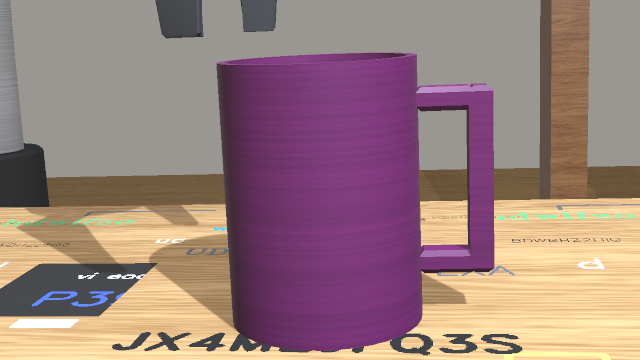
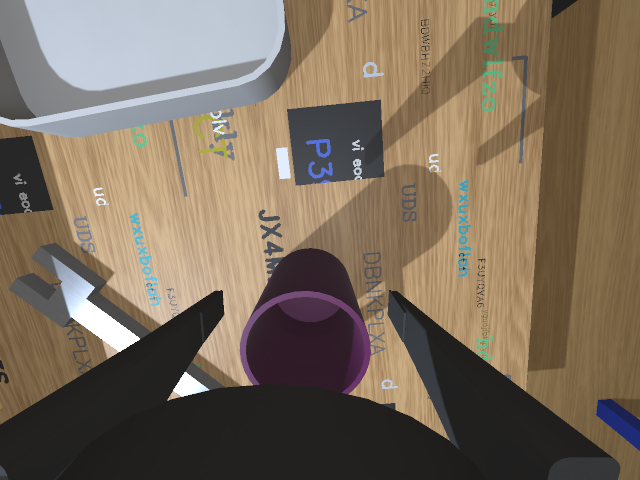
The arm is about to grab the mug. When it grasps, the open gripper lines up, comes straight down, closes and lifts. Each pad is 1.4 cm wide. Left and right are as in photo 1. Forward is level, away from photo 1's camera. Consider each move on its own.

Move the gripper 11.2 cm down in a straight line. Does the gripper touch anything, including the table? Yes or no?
Yes

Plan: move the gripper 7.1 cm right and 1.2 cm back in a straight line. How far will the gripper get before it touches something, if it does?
All the way

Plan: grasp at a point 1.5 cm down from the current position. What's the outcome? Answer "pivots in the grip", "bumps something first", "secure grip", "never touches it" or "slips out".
slips out

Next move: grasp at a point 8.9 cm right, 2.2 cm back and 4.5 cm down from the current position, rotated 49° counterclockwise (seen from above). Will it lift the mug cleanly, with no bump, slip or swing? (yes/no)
no

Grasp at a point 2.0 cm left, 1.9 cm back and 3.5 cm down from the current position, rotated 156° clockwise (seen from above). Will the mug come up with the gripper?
No

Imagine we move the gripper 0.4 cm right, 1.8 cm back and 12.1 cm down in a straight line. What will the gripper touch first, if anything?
The mug

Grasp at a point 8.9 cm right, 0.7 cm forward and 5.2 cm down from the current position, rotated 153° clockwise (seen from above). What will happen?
It's held firmly, and lifts cleanly.

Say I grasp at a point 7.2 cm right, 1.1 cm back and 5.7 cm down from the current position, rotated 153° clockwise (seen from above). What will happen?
It's held firmly, and lifts cleanly.

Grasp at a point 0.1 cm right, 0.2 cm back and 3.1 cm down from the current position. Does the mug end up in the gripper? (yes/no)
no

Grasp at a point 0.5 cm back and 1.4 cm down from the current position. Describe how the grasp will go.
It slips out as the fingers close.

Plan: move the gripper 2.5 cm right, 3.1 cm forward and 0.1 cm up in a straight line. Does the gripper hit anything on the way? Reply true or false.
false

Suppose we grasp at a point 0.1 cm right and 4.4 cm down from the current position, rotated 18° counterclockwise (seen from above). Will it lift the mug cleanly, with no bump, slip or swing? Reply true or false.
false

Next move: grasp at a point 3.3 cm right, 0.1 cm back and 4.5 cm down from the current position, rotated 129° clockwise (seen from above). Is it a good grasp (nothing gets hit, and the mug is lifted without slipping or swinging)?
No

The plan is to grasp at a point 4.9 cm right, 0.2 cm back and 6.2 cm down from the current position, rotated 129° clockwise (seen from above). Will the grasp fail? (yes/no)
no
